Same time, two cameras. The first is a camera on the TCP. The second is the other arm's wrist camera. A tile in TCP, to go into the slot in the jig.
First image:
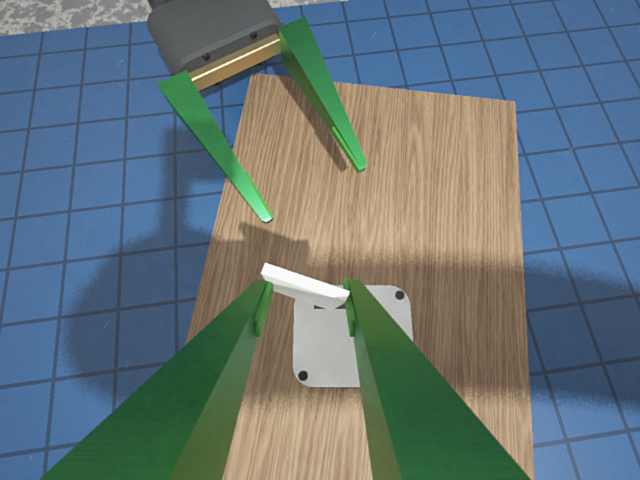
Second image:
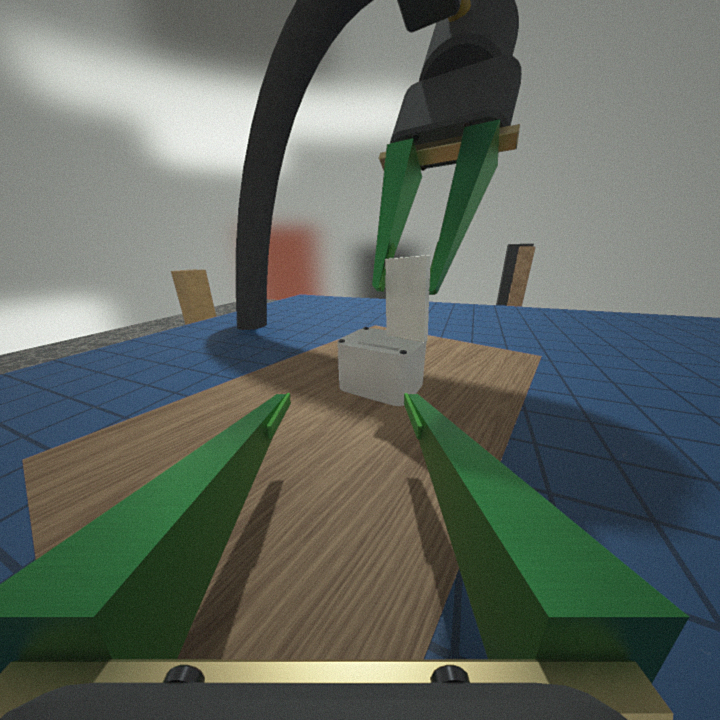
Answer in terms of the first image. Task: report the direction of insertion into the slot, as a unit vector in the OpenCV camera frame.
[0.00, 0.30, 0.95]
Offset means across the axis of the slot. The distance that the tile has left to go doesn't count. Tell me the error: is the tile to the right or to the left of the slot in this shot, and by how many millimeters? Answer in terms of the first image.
To the left, 23 millimeters
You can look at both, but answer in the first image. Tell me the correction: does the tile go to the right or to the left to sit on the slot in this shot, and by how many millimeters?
To the right, 23 millimeters
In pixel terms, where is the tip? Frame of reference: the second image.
(405, 338)
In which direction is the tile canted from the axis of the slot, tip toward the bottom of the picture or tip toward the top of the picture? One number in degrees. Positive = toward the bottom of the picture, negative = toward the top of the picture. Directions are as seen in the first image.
-2
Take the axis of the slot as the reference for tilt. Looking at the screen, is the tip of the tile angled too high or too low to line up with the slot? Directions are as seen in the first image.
Too high
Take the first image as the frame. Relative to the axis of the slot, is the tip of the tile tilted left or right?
Left
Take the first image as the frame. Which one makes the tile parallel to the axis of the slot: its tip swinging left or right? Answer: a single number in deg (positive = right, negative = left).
+4
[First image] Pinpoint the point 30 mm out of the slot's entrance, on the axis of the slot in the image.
(349, 296)
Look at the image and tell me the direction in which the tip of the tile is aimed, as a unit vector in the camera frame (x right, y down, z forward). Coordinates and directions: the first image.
[-0.07, 0.26, 0.96]
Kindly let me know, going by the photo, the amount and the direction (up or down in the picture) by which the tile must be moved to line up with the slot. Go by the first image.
Down, 2 mm
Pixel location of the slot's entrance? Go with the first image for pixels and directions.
(345, 303)
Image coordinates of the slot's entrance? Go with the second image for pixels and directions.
(378, 346)
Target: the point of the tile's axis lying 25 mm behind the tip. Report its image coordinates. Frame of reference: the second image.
(406, 301)
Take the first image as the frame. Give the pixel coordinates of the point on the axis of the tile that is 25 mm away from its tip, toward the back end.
(303, 291)
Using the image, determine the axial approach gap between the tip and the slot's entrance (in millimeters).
11 mm
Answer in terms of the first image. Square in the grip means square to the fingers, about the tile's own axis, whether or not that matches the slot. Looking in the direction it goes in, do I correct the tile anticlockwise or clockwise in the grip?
anticlockwise
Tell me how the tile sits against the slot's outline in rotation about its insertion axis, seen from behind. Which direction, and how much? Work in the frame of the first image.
Clockwise, 18 degrees
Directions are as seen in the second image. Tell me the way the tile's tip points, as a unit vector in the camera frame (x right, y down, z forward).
[0.05, 0.94, 0.33]
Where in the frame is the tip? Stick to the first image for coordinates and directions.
(302, 296)
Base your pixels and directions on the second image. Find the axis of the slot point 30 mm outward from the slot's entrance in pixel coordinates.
(378, 306)
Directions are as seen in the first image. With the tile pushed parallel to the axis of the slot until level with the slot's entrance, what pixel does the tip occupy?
(303, 299)
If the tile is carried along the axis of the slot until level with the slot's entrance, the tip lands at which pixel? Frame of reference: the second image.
(405, 352)
